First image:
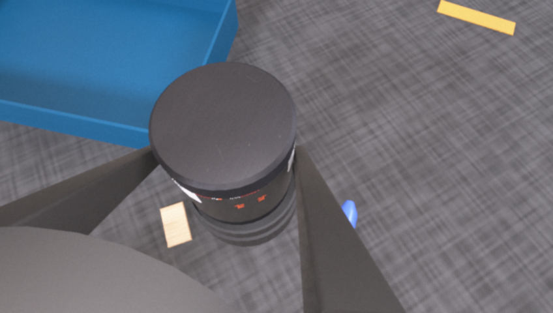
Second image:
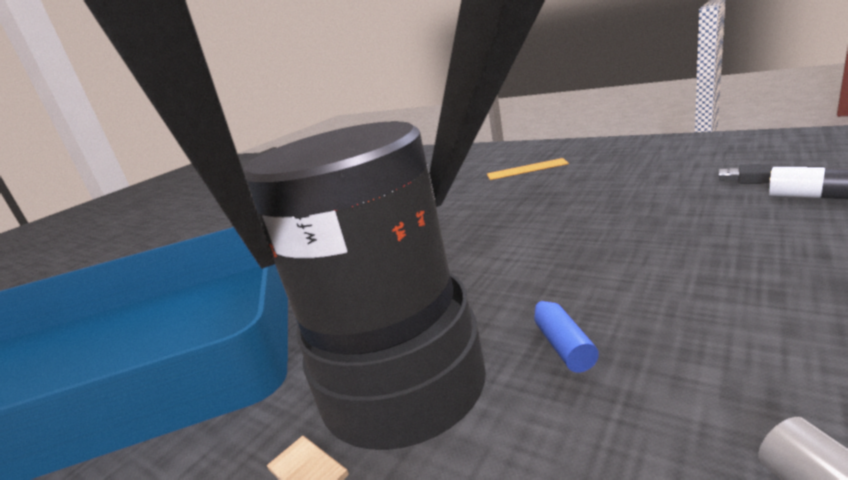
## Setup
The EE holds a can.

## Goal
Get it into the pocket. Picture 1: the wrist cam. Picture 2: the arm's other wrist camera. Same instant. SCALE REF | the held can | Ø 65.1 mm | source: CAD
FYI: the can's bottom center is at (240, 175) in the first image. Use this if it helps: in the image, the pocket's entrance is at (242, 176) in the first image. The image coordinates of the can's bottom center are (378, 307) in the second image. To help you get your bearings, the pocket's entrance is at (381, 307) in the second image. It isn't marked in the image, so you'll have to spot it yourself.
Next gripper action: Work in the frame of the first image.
It's lined up and straight, so slide it straight in.
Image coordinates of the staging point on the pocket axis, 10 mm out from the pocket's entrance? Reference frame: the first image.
(240, 170)
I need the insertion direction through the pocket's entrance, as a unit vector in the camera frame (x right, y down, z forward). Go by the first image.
[0.00, 0.41, 0.91]
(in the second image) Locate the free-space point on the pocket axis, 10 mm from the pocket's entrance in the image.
(376, 287)
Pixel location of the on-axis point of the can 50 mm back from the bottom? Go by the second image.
(346, 197)
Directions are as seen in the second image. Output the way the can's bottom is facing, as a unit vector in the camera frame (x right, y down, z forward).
[0.20, 0.89, 0.41]
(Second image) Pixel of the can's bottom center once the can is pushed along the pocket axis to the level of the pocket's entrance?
(378, 307)
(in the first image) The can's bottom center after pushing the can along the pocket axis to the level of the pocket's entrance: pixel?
(240, 175)
